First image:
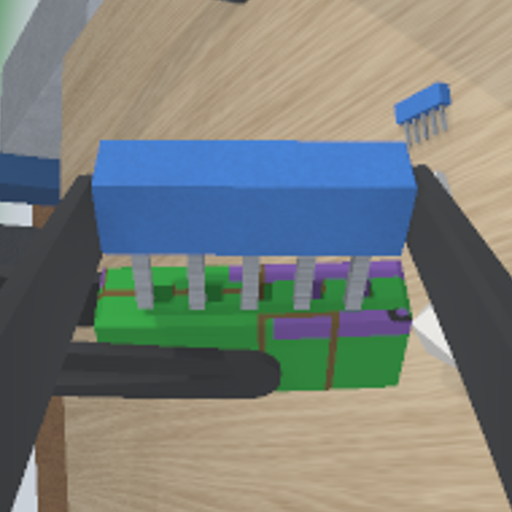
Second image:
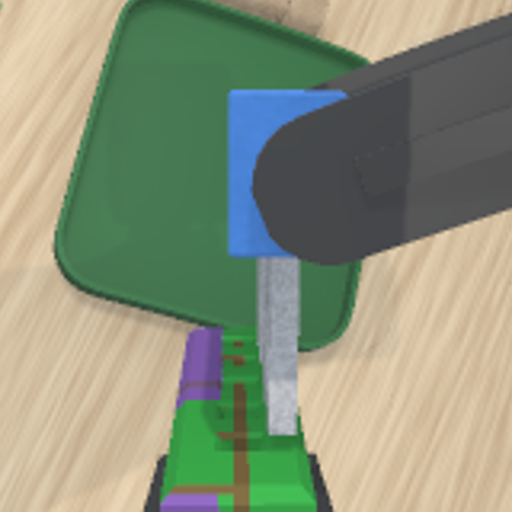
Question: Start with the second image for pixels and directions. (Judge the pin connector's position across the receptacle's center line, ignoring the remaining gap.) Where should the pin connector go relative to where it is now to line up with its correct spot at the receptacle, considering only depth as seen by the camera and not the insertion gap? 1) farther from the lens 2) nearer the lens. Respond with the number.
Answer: 1
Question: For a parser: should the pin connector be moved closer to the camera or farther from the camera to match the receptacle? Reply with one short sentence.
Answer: It should be moved farther from the camera.
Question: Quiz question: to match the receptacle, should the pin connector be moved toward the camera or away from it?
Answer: Away from it
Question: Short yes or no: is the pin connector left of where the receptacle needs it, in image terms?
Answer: No
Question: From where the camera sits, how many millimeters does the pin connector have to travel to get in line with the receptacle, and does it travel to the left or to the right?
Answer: 3.7 mm, to the left
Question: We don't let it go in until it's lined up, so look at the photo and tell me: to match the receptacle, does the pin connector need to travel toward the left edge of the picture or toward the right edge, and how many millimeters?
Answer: Toward the left edge, 3.7 mm
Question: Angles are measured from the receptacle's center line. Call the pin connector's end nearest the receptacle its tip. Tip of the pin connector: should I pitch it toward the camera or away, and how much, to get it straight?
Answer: Away, 3°
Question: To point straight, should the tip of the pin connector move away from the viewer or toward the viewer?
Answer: away
